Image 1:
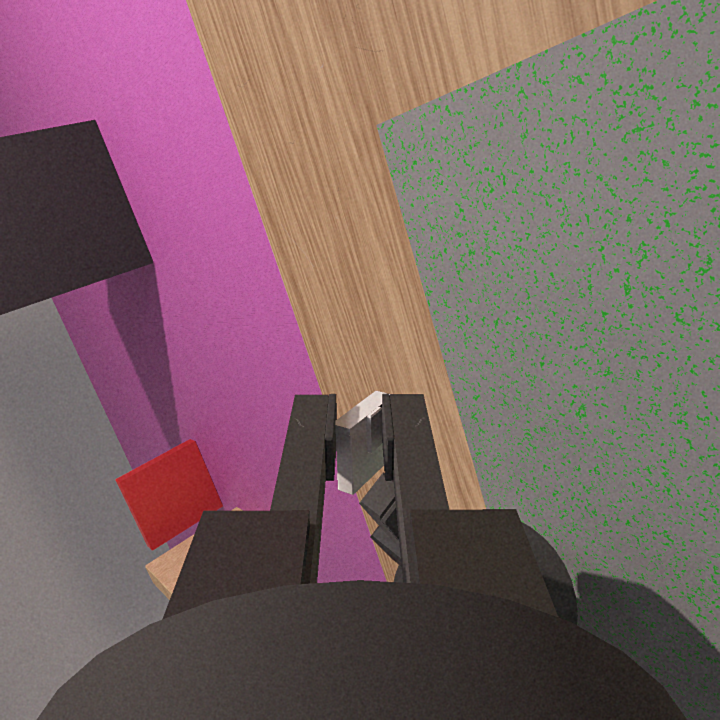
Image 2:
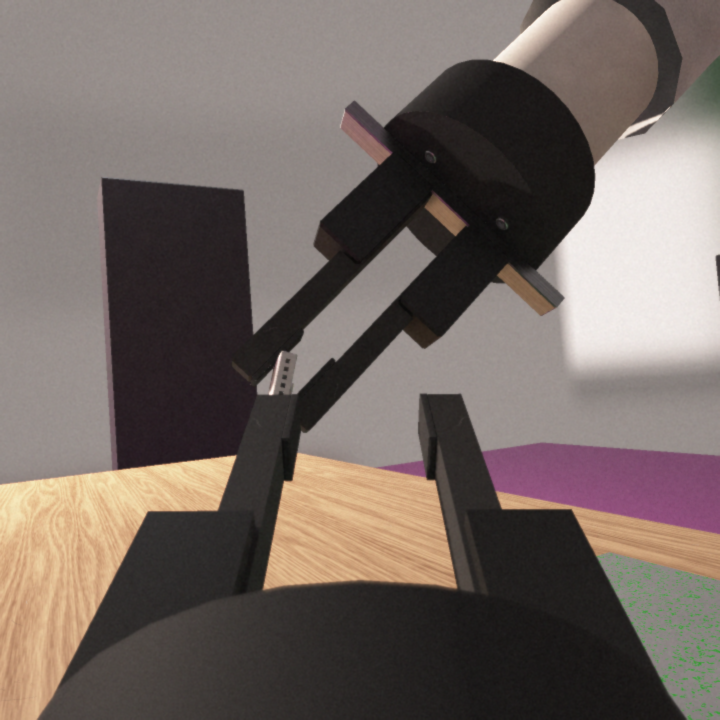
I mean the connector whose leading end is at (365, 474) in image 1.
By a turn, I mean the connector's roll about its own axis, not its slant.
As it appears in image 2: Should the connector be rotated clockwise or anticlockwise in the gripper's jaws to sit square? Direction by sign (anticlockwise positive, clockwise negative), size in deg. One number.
-32
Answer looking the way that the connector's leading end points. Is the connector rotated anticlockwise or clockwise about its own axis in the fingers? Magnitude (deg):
Clockwise, 32°
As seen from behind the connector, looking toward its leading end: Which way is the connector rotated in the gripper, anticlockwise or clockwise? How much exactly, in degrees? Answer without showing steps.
Clockwise, 32°
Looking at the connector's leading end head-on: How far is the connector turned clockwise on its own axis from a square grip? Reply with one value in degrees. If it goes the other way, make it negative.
-32
